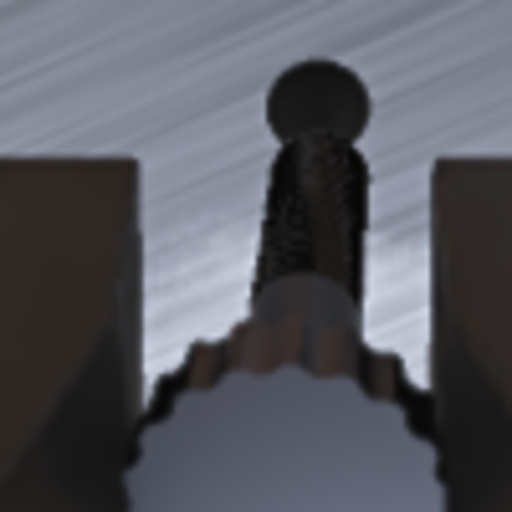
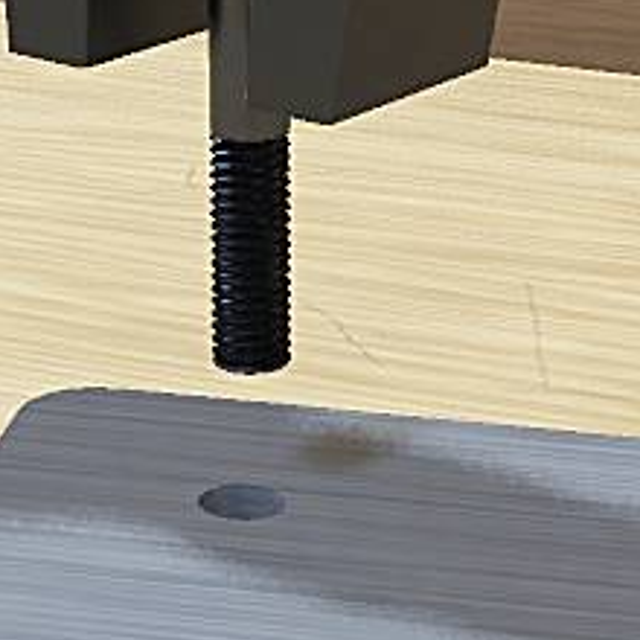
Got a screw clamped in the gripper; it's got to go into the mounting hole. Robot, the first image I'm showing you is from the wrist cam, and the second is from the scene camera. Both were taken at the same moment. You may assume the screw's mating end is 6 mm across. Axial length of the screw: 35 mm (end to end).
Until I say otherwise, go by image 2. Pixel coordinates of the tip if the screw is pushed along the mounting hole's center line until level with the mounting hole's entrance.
x=246, y=499
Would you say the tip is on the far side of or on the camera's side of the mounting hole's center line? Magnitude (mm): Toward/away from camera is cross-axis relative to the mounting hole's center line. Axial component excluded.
0 mm
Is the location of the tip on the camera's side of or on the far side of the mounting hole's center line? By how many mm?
0 mm
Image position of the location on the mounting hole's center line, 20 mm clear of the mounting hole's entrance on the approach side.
x=250, y=250
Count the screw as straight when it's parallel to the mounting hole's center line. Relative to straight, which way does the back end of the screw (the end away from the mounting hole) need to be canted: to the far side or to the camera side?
Camera side
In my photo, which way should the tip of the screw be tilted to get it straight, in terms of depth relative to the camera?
Away from the camera
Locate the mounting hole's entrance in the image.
x=241, y=502
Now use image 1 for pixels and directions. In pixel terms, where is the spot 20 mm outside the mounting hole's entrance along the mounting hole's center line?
x=320, y=256
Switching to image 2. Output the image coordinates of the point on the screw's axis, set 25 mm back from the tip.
x=249, y=31
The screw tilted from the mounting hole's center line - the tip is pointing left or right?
Right
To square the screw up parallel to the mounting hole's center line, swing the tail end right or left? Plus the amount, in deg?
Right, 2.3°
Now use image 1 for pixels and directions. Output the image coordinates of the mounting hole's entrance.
x=318, y=108
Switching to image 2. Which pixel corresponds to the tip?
x=251, y=362
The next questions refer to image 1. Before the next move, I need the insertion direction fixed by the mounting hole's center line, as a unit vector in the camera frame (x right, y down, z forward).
[0.00, -0.25, 0.97]
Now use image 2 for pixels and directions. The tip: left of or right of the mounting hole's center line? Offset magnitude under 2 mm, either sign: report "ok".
ok
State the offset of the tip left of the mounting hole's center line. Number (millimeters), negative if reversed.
0
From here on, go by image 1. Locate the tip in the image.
x=319, y=175
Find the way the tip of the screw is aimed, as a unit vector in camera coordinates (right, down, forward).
[0.05, -0.25, 0.97]
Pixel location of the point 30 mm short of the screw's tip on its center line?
x=291, y=458
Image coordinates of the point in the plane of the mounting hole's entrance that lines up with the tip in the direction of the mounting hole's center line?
x=318, y=99
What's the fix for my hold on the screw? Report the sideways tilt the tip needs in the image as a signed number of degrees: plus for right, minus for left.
-2.9°
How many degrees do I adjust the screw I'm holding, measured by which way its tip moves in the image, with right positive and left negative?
-2.9°
